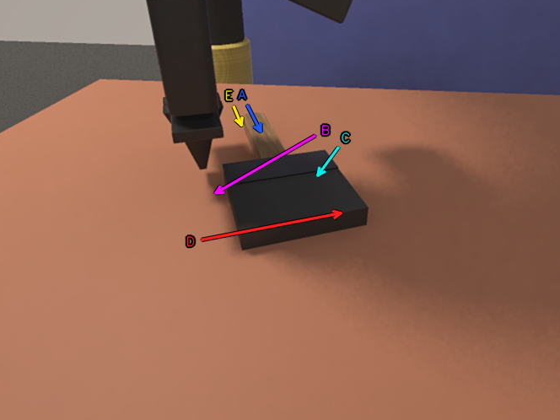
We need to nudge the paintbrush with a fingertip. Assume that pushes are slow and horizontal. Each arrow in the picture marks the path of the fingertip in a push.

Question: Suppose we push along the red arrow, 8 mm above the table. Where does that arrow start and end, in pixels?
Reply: From (202, 239) to (340, 213)

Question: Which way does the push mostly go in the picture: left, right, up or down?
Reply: right

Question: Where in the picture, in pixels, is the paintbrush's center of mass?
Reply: (280, 173)

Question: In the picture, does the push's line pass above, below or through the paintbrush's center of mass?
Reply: Below it

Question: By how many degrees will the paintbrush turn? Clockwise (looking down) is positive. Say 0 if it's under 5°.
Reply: -34
